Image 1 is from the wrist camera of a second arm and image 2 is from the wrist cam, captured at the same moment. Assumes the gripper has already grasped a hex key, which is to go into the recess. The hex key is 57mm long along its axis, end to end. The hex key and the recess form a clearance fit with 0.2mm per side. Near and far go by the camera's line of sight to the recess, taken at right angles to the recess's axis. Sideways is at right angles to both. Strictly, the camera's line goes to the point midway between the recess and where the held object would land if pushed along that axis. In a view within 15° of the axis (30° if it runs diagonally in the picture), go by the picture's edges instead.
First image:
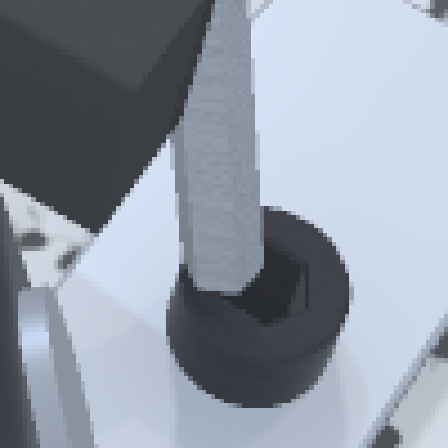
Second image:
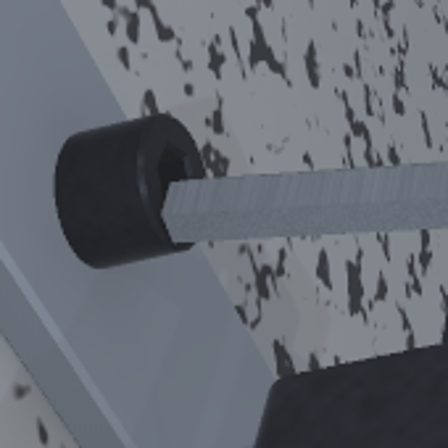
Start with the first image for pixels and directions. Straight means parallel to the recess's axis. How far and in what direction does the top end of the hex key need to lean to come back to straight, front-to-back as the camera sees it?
2° toward the camera

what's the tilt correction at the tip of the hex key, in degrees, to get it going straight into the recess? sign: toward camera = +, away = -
-2°
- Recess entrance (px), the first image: (266, 281)
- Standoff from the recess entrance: 0.7 mm
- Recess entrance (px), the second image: (177, 180)

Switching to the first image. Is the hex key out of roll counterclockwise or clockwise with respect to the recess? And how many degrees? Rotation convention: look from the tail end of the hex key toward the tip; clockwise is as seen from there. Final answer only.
Counterclockwise, 23°

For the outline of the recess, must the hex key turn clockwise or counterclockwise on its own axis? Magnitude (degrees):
Clockwise, 23°
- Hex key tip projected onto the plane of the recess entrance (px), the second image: (172, 212)
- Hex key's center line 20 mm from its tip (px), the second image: (383, 198)
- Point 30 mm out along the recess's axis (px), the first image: (337, 84)
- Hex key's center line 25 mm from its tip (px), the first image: (208, 68)
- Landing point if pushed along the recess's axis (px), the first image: (221, 267)
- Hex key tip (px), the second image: (179, 211)
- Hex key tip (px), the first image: (223, 263)
